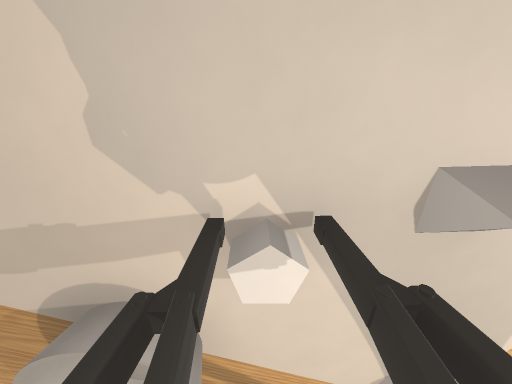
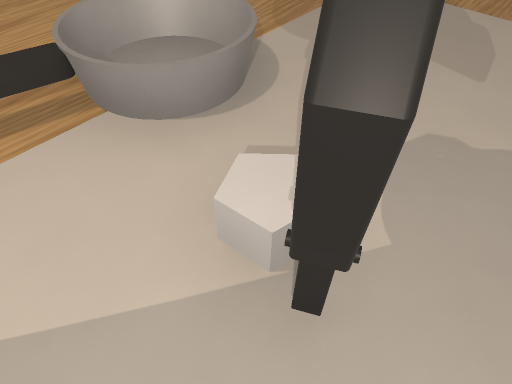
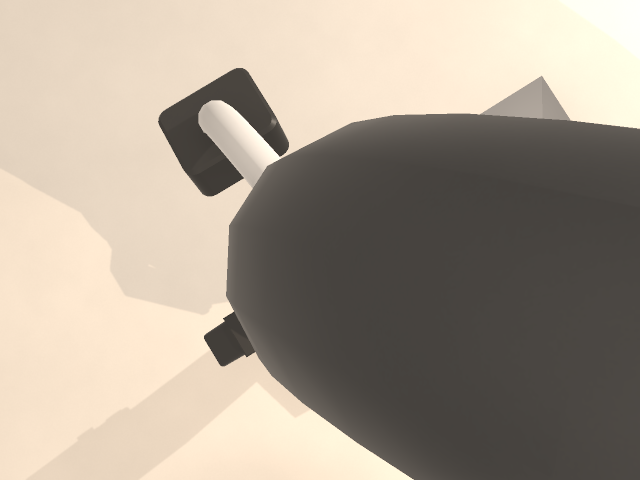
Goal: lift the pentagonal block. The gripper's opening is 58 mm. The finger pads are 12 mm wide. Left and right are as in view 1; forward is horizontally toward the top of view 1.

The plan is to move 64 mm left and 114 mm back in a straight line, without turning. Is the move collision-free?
No
